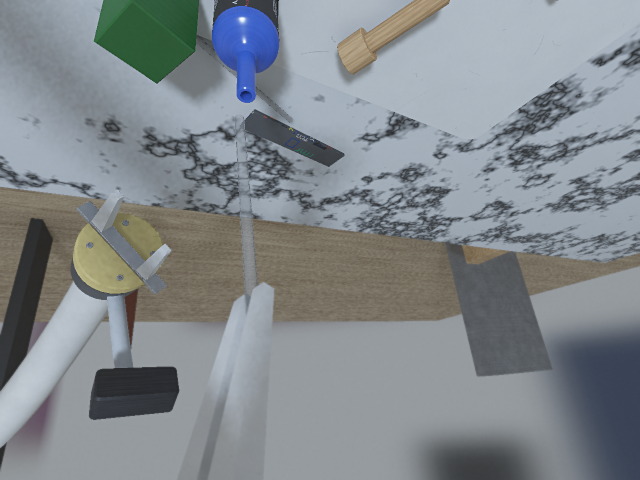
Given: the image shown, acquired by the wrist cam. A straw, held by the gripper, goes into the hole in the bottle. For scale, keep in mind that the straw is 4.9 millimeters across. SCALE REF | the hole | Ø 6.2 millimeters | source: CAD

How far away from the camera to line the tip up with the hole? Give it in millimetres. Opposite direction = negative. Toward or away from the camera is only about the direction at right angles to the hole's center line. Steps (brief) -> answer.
Tip at [239, 118], hole at [246, 95]
Gap along the axis ≈ 15.0 mm
Pushed straight in, it lands at [239, 98]
Its miss has a component of 3.0 px further from the camera
Scale that way ≈ 1.56 px/mm
Offset = 3.0 / 1.56 = 1.9 mm
So: -1.9
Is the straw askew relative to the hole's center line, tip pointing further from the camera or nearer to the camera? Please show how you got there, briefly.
If it were straight, the straw would be seen about 43° from end-on
It's seen about 36° from end-on
Its back end leans 43 - 36 = 7° nearer to the camera, so its tip points further from the camera
So: Further
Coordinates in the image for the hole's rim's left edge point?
[240, 95]
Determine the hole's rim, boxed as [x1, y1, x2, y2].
[240, 90, 252, 100]
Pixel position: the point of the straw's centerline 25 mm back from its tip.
[241, 151]
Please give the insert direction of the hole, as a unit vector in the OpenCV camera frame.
[-0.10, -0.88, 0.47]
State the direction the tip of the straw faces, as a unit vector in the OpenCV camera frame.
[-0.17, -0.82, 0.55]
